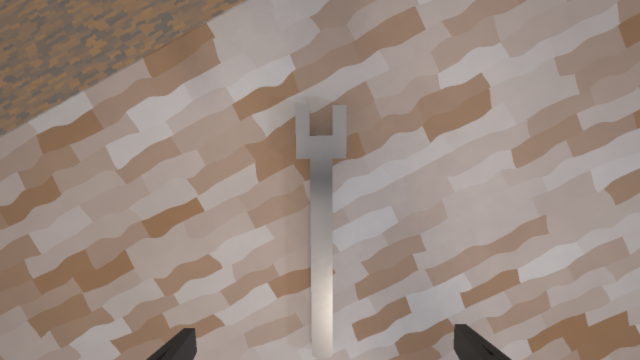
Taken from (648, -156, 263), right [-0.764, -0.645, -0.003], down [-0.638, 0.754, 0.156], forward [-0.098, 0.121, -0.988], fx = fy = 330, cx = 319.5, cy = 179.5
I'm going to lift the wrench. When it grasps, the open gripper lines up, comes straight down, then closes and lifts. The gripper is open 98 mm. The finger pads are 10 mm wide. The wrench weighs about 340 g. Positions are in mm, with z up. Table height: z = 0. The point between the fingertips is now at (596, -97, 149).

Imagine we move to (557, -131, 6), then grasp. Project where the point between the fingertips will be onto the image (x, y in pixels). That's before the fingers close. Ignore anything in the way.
(387, 225)

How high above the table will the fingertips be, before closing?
6 mm

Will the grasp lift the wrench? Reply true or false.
false

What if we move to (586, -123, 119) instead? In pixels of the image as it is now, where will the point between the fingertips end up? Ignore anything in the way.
(375, 271)

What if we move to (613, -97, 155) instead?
(289, 321)

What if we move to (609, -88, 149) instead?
(283, 333)

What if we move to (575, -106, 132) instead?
(374, 326)

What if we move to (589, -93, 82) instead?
(328, 277)
